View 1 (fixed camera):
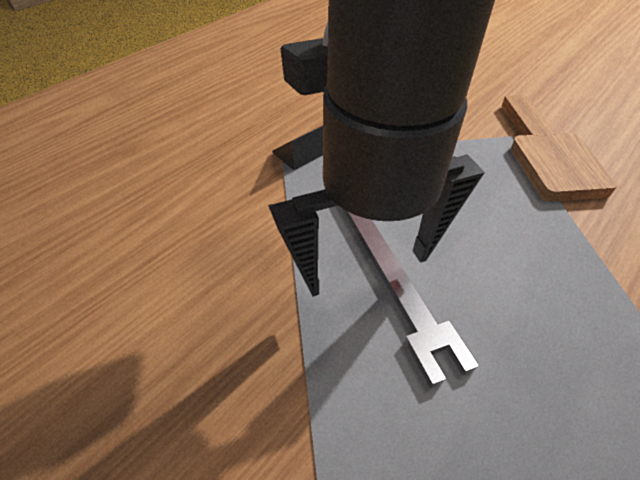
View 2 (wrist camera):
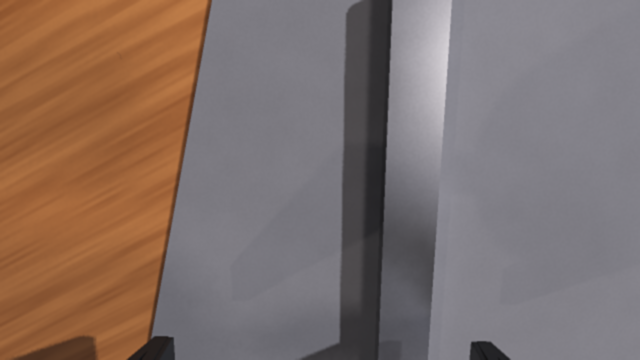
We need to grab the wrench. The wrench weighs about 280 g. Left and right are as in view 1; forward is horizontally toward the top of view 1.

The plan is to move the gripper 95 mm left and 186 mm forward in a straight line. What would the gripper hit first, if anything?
The wedge
